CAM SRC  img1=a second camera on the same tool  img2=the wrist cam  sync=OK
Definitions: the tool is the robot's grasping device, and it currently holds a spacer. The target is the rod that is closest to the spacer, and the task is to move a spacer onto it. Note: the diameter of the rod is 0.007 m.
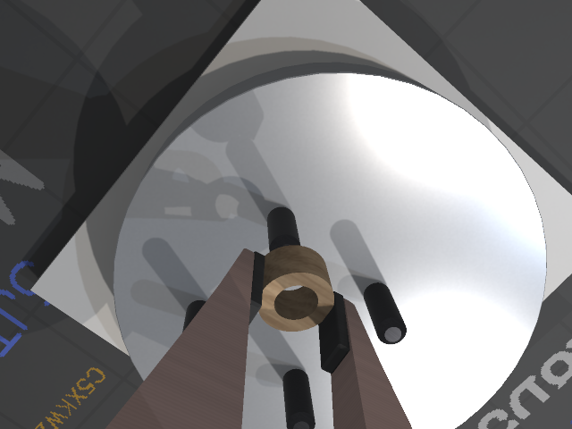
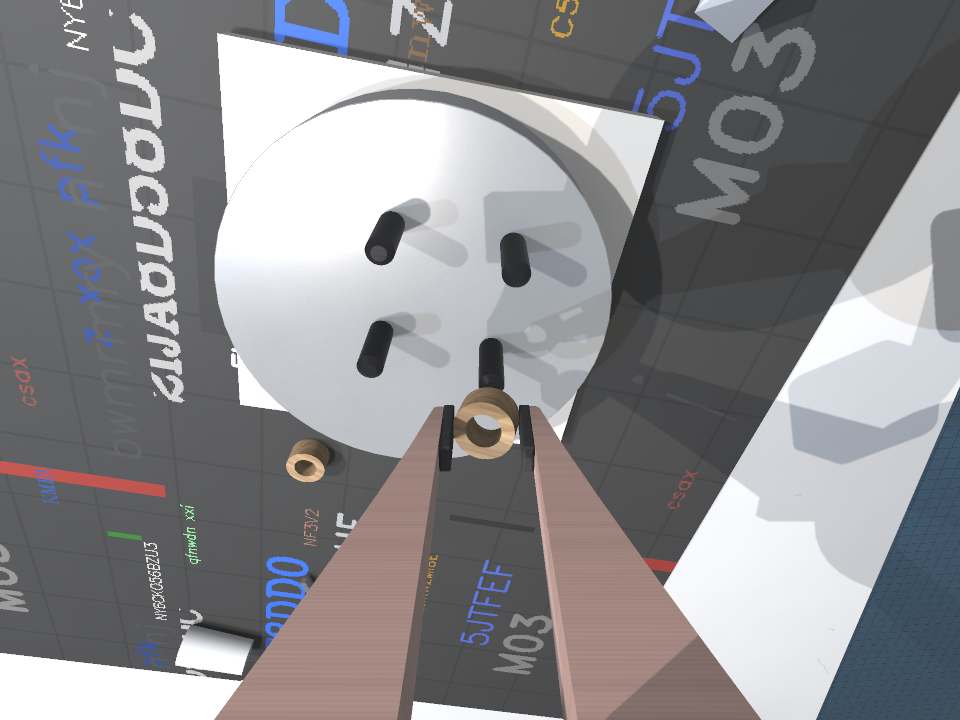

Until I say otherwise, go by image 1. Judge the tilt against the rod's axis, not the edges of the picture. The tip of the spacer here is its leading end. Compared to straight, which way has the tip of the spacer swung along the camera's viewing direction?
Toward the camera
